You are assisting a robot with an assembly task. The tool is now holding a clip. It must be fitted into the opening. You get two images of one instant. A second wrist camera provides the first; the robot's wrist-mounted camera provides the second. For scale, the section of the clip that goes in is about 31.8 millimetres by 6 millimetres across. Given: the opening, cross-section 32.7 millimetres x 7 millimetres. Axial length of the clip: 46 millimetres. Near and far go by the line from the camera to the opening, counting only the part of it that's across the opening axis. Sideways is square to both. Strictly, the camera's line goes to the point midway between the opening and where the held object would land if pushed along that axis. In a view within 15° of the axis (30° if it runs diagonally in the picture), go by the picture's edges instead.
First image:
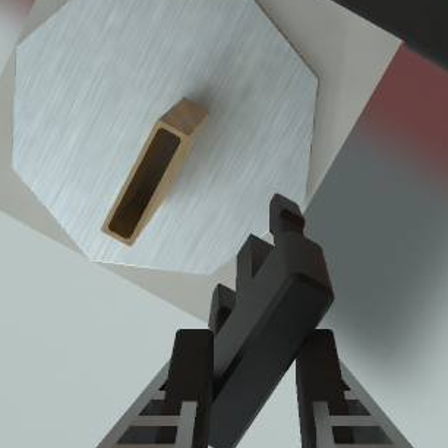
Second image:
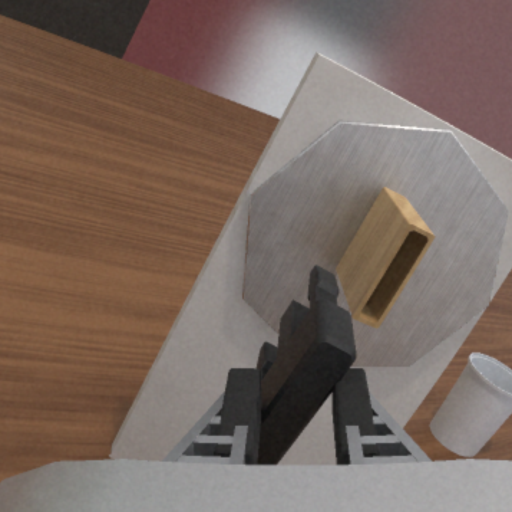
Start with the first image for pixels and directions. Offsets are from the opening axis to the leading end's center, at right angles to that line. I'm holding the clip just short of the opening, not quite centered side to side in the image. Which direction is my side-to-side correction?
Leftward.

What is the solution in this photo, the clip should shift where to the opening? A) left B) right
A

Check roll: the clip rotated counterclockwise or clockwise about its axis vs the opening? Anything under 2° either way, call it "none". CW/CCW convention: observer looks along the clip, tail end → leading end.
Clockwise

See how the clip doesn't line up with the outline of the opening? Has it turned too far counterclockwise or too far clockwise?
clockwise

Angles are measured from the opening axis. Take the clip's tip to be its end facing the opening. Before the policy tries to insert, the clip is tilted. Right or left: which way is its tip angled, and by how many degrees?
Left, 7 degrees

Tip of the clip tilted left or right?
Left

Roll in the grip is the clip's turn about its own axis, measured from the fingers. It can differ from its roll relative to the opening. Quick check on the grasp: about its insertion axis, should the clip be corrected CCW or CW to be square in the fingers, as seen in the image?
CCW
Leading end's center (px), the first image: [254, 249]
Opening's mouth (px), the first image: [143, 184]
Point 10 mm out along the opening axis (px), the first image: [134, 195]
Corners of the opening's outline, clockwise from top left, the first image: [159, 126], [182, 138], [128, 240], [106, 228]
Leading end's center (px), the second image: [296, 313]
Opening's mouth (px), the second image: [393, 278]
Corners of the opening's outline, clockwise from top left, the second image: [411, 229], [429, 238], [376, 324], [357, 316]
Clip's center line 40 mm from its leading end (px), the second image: [292, 396]
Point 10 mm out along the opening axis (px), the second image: [401, 292]
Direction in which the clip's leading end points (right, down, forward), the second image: [0.02, -0.22, 0.98]
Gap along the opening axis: 29.6 mm
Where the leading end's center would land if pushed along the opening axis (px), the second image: [287, 266]
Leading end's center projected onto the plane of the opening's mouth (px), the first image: [265, 208]

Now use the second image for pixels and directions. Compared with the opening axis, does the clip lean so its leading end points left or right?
Right

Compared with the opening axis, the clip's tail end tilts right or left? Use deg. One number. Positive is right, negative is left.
-5
